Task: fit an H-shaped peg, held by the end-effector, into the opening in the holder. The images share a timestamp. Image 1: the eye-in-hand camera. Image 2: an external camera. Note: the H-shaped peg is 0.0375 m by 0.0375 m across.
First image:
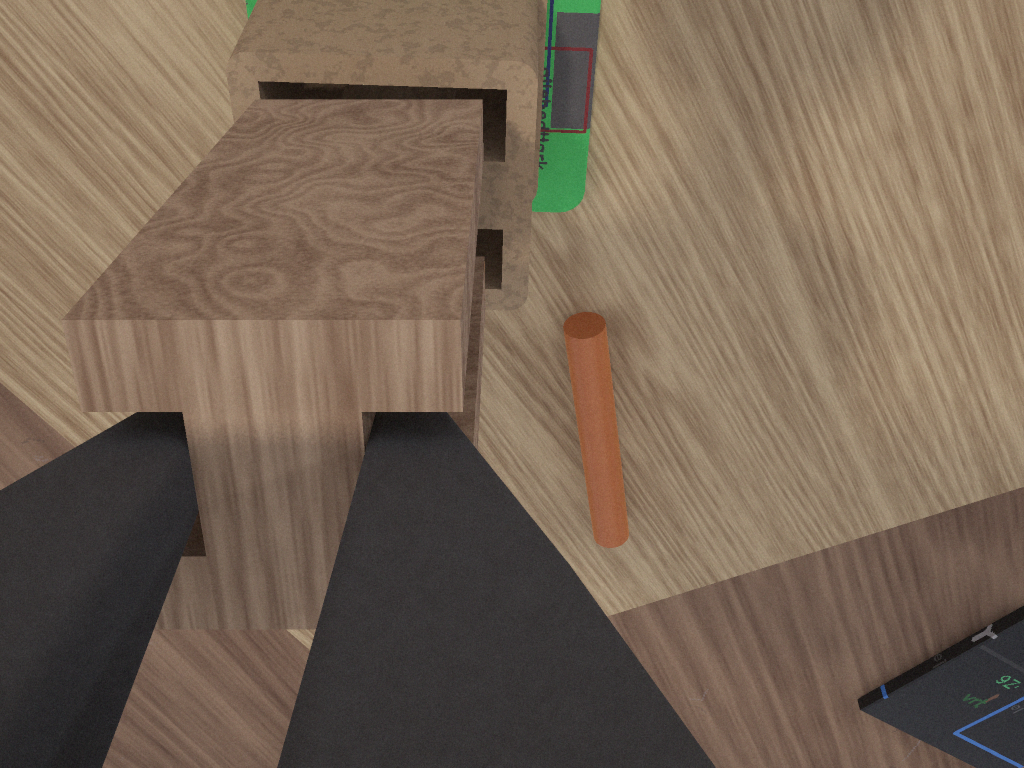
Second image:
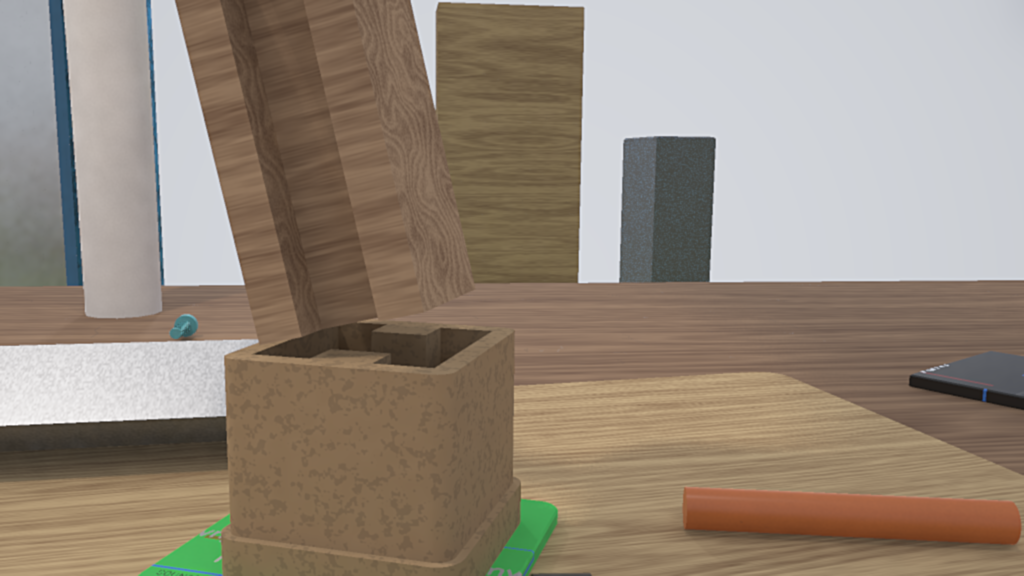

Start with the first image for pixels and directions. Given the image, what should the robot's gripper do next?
Tilt the H-shaped peg's back end 2° right and 14° to the far side, pivoting on its tip. Move the H-shaped peg 1.7 mm right. Then push it straight in.
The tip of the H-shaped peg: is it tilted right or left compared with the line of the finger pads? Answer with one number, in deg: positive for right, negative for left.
0
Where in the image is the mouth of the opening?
[388, 192]
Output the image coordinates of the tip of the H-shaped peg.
[375, 208]
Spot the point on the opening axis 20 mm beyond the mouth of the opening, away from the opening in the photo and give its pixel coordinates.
[376, 258]
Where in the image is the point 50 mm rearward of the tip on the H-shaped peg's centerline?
[333, 332]
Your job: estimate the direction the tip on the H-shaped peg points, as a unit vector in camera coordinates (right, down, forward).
[0.00, -0.47, 0.88]
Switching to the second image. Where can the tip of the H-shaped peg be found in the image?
[374, 315]
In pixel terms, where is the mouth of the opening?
[380, 341]
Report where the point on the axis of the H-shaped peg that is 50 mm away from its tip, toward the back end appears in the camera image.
[322, 95]
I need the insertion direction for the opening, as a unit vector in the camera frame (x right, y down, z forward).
[-0.01, 0.99, 0.15]
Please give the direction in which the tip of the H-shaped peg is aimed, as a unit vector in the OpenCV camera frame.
[0.22, 0.97, 0.08]
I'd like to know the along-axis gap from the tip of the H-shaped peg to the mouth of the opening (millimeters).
6.3 mm
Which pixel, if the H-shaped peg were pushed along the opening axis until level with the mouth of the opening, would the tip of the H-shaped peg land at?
[374, 342]
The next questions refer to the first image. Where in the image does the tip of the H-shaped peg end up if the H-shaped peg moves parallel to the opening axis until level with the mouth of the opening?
[379, 189]
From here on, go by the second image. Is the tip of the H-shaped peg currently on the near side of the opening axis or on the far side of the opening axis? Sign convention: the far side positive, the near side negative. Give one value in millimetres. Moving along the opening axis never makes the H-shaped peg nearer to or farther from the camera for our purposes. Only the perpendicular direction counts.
-1.1
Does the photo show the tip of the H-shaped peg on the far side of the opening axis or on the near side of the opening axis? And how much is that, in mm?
near side, 1.1 mm
